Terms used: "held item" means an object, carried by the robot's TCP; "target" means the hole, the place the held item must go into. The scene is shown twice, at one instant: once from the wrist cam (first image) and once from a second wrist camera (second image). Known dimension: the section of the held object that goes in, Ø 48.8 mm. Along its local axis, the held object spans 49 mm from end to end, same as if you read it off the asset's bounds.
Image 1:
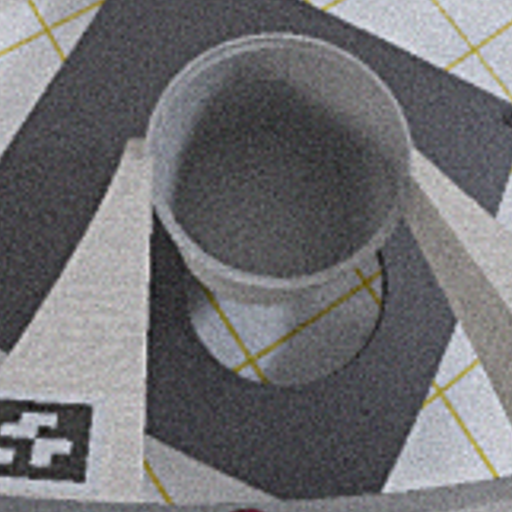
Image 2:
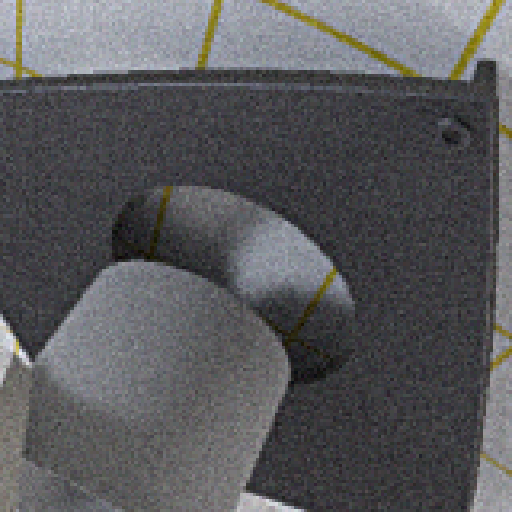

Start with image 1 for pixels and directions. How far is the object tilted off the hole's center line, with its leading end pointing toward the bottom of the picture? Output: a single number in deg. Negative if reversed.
2

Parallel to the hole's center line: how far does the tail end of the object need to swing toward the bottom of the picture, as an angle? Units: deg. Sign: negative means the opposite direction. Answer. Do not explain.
2

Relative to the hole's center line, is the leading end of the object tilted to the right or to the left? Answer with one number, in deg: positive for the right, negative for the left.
4

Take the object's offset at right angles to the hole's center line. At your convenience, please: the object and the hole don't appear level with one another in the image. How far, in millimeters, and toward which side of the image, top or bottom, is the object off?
Toward the top, 17.7 mm

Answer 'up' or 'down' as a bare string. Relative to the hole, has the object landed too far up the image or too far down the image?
up

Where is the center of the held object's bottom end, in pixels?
(264, 217)

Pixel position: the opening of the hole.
(288, 282)

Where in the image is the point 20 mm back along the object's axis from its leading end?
(270, 194)

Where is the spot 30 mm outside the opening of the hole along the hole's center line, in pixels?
(311, 262)

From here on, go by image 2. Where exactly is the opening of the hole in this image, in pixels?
(228, 294)

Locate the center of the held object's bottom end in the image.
(188, 337)

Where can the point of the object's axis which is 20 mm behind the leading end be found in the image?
(147, 409)

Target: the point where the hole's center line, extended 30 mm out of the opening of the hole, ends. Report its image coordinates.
(157, 407)

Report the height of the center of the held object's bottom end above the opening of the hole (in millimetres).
2.2 mm

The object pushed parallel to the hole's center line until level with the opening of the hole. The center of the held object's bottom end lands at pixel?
(193, 330)

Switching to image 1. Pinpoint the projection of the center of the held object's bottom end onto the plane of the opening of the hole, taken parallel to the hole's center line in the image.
(262, 219)

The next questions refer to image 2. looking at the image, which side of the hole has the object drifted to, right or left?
left

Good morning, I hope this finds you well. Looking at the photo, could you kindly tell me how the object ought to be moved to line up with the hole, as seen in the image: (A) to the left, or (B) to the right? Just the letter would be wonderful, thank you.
B
